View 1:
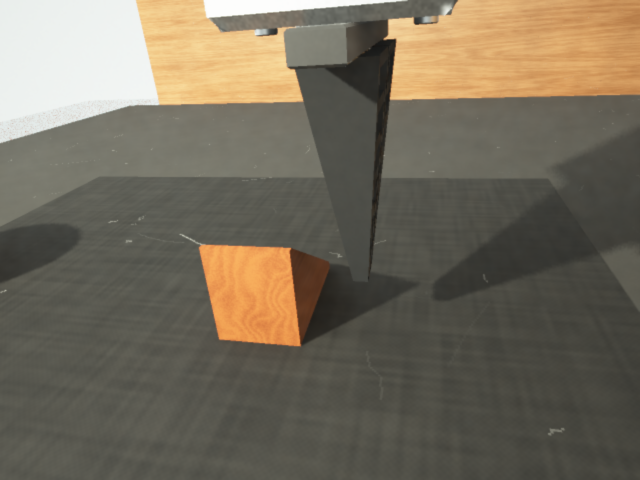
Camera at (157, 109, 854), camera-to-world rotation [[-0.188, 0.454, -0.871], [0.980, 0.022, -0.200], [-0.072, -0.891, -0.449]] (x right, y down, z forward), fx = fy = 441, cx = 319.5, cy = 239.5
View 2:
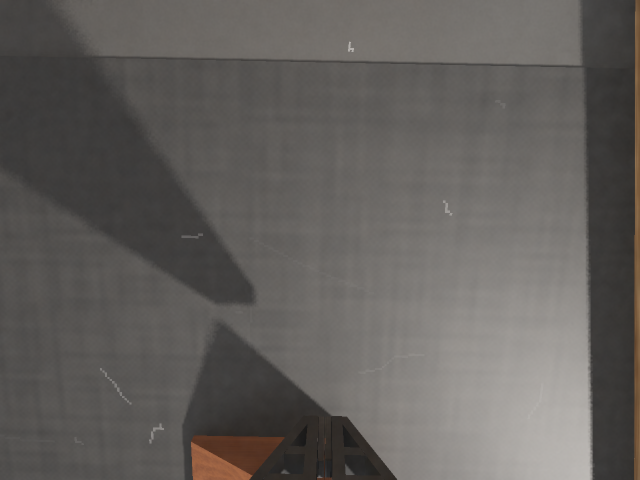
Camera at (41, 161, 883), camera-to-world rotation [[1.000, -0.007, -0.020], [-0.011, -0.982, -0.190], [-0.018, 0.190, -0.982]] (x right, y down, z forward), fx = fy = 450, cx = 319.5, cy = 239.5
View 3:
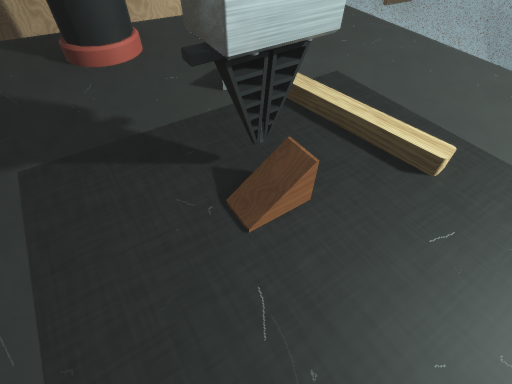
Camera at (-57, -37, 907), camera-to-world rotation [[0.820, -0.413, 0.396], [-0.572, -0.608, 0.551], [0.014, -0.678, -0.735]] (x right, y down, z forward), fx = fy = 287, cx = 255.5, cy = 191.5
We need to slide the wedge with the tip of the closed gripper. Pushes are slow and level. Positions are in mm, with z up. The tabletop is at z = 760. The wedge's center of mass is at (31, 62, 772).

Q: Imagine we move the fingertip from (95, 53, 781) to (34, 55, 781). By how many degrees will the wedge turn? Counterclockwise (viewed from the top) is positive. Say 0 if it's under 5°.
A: -16
